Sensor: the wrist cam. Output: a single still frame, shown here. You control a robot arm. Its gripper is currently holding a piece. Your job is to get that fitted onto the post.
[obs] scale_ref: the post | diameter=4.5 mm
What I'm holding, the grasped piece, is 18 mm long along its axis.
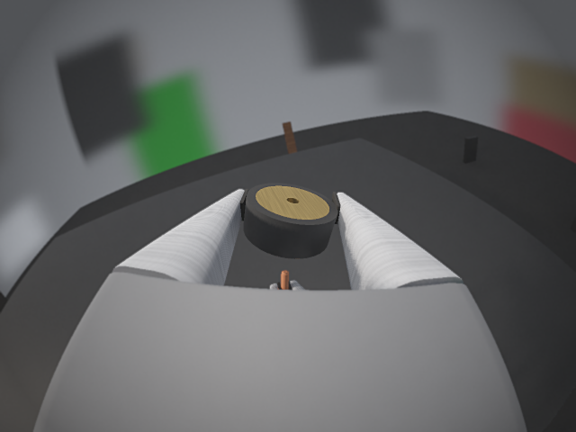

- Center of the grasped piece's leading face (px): (286, 232)
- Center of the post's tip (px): (285, 271)
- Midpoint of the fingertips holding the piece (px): (290, 199)
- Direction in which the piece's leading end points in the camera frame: [-0.18, 0.87, 0.46]
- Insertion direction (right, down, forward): [-0.02, 0.88, 0.47]
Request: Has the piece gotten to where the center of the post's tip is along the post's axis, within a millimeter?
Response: No
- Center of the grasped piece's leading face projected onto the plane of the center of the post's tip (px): (285, 278)
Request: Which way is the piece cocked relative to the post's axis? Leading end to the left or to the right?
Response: Left
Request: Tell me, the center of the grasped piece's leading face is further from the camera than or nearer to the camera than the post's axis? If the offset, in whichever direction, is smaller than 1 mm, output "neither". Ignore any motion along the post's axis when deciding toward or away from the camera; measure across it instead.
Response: Nearer
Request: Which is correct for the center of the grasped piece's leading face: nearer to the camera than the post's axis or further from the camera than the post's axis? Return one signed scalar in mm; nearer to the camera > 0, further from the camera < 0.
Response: +6.3
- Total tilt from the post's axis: 9°
